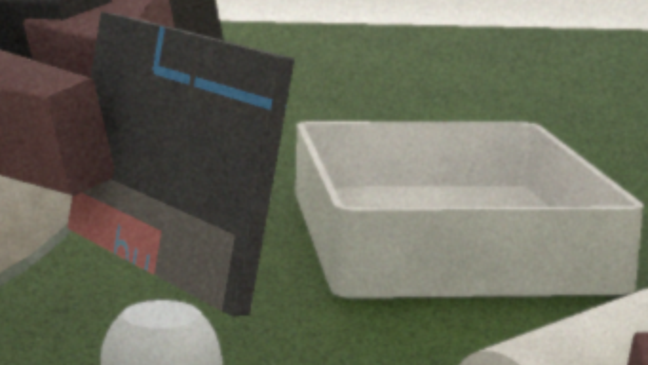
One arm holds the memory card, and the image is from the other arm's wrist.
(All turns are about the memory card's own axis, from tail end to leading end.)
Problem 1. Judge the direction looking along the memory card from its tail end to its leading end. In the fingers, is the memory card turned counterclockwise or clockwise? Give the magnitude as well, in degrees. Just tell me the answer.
counterclockwise, 25.2°
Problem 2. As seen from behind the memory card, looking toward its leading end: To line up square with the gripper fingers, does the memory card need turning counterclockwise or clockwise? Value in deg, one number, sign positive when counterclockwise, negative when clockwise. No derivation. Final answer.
-25.2
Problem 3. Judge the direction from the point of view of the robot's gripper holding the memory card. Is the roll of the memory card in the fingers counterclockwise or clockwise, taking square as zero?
counterclockwise
